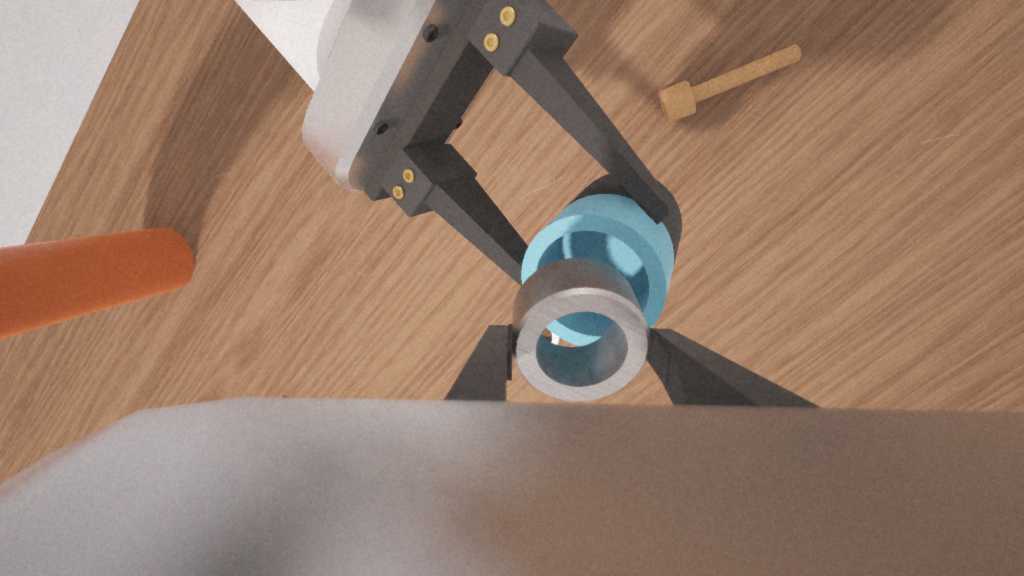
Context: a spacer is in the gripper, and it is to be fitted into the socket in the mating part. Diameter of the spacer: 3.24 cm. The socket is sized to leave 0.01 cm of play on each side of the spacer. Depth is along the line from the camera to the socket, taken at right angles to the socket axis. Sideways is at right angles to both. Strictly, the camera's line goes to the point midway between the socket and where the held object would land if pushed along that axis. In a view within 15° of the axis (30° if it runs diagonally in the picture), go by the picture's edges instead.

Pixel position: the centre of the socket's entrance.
[589, 285]
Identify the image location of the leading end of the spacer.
[573, 313]
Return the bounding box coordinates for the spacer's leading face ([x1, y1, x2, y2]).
[513, 258, 635, 362]
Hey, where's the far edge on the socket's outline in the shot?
[565, 327]
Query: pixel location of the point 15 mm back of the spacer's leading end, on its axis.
[580, 346]
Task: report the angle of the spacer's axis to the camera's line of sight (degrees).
32°
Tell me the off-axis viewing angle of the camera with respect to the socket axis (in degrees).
28°
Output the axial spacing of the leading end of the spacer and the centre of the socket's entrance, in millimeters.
13 mm
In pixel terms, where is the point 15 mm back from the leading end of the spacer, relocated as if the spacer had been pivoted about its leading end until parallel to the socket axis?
[557, 342]
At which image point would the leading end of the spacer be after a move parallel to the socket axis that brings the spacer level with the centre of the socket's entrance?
[585, 292]
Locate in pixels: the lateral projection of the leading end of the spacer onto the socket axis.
[578, 305]
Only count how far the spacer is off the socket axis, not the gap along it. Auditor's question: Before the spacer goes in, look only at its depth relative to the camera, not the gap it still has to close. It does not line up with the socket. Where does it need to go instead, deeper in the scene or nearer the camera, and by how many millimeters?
Nearer the camera, 3 mm
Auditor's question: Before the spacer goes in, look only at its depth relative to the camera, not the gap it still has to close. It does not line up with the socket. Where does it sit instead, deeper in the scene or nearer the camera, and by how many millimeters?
Deeper in the scene, 3 mm
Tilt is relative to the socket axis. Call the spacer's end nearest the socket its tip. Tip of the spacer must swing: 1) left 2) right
2
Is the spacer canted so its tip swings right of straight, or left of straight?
Left
